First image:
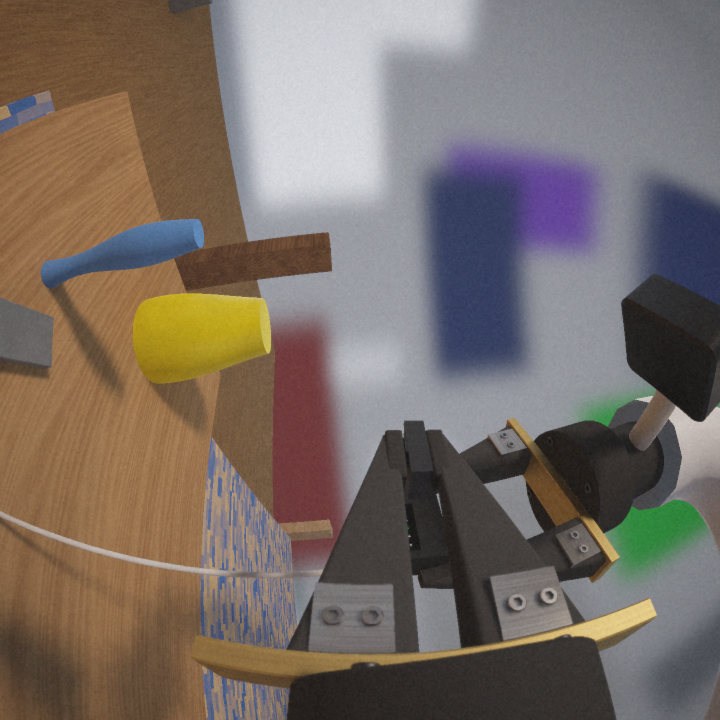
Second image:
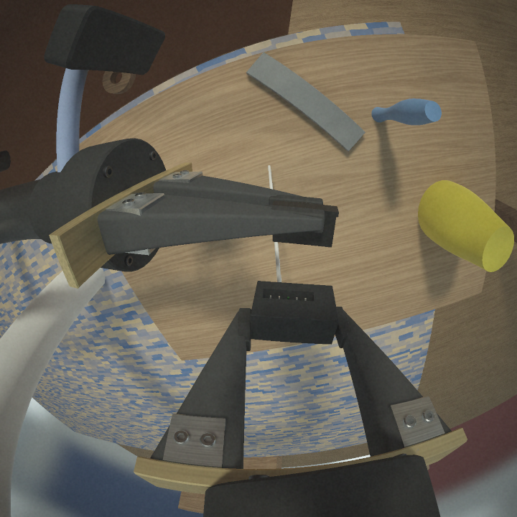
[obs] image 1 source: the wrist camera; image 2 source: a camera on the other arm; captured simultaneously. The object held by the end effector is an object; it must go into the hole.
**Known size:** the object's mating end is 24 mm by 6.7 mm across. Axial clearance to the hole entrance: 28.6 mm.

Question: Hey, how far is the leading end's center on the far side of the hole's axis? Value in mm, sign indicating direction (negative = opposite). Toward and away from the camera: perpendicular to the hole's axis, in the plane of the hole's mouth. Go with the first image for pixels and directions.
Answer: +3.7
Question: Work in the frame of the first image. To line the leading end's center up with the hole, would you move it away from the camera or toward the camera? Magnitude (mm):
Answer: toward, 3.7 mm
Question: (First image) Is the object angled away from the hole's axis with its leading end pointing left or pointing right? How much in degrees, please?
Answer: 0°
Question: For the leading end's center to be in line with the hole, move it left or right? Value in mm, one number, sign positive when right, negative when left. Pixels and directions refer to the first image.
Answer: +1.3
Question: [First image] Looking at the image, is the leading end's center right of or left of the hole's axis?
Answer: left
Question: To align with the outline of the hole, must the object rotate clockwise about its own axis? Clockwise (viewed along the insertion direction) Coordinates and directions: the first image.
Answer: no
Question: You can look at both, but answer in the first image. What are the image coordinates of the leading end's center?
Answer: (413, 474)
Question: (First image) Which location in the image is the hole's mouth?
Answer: (408, 526)
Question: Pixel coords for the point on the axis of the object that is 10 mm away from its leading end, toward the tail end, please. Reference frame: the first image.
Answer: (416, 455)
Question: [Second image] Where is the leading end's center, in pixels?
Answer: (302, 241)
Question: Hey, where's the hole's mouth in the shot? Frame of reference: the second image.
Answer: (288, 294)
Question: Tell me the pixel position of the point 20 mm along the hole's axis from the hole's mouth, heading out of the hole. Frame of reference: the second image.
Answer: (291, 258)
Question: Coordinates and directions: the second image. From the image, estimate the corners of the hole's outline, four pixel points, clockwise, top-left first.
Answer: (263, 288), (313, 291), (314, 301), (262, 297)
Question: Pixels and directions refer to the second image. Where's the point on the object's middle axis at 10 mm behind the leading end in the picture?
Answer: (304, 218)
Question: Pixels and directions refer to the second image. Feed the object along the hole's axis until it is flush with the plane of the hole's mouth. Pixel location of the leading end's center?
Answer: (296, 295)
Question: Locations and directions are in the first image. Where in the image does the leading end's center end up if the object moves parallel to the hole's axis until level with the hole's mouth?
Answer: (406, 518)
